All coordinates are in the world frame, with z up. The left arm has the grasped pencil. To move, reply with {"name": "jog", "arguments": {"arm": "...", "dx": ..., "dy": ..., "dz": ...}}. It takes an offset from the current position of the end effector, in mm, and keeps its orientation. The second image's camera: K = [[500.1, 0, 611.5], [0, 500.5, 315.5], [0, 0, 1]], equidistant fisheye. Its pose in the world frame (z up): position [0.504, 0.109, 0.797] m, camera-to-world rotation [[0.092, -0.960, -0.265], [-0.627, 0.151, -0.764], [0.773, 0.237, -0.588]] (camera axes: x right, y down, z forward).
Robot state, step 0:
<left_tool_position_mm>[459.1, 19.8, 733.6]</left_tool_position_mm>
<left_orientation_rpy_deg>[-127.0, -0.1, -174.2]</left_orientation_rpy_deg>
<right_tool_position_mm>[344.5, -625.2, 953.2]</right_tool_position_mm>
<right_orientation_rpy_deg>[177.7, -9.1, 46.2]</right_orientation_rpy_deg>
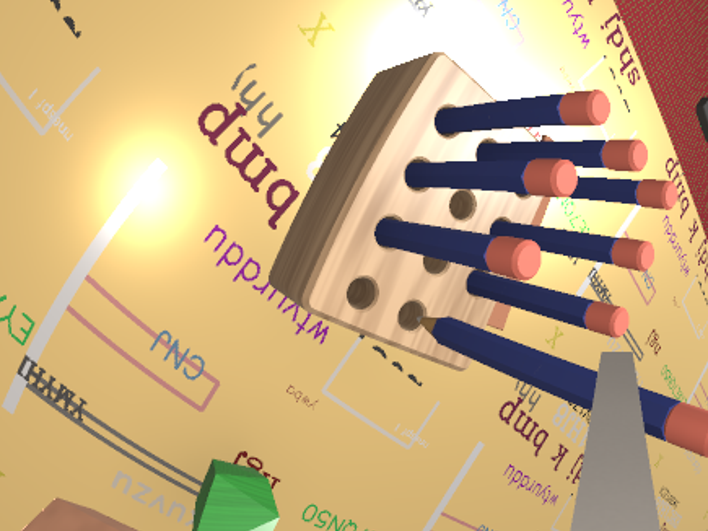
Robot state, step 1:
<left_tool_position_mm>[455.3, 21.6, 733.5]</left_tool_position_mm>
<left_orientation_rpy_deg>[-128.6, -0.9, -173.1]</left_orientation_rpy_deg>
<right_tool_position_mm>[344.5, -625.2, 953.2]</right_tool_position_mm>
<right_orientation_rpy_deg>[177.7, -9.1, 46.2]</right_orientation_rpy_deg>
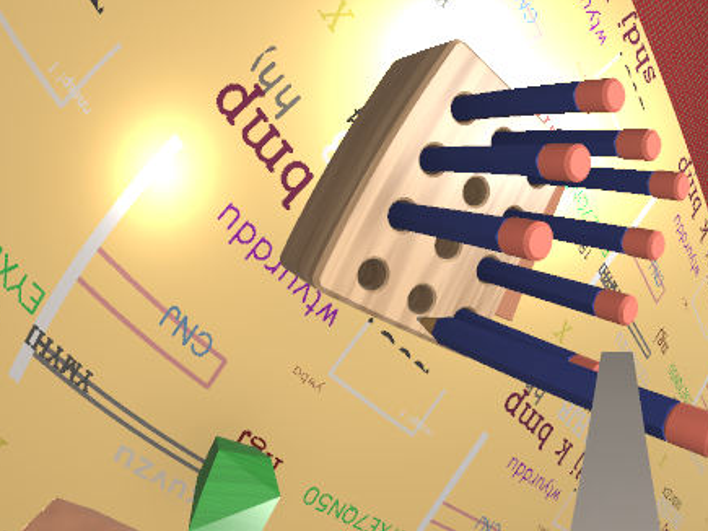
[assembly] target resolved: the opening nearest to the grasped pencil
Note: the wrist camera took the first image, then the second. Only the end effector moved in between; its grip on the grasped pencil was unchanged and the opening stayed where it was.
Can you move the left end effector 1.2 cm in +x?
{"name": "jog", "arguments": {"arm": "left", "dx": 12.0, "dy": 0.0, "dz": 0.0}}
